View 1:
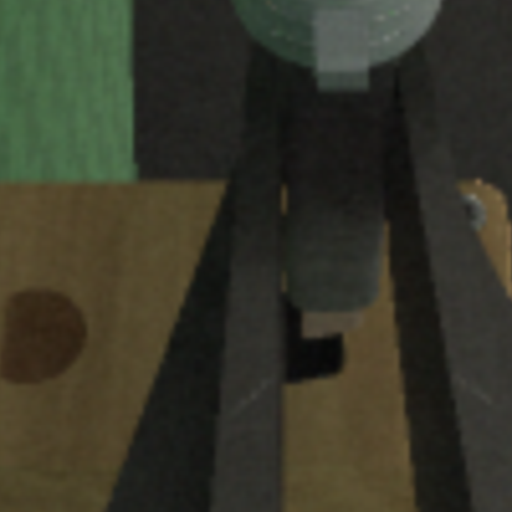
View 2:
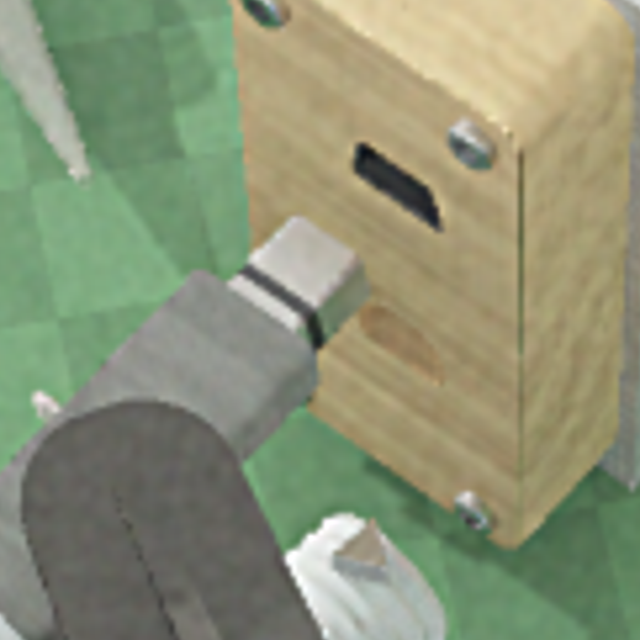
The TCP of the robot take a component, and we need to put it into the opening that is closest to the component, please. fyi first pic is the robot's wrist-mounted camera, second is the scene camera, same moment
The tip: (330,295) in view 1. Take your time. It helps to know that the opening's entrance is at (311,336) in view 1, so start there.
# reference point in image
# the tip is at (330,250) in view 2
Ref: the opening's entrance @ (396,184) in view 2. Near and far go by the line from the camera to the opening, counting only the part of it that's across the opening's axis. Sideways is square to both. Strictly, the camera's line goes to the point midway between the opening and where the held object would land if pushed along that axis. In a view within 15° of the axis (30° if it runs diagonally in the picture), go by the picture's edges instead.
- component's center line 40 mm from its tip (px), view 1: (334,73)
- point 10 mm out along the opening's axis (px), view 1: (311,293)
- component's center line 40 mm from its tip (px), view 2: (61,531)
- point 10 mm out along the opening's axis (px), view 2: (331,251)
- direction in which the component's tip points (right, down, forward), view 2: [0.63, -0.70, 0.34]
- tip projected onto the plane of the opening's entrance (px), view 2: (401,176)
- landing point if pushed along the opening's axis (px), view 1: (329,341)
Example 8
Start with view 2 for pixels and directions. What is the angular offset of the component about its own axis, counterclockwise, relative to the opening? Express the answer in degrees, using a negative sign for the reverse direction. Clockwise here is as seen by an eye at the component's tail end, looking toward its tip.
1
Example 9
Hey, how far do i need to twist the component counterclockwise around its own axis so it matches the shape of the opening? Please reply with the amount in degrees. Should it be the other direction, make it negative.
-1
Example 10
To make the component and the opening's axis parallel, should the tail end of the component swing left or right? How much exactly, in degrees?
0 deg
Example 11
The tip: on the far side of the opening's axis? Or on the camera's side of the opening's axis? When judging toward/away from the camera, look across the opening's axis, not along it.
camera's side
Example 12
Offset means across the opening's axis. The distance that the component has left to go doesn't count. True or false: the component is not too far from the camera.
True
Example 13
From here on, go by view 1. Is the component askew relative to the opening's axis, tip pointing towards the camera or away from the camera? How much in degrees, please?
0 deg
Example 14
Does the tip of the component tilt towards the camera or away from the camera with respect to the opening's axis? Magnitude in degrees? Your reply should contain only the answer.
0 deg
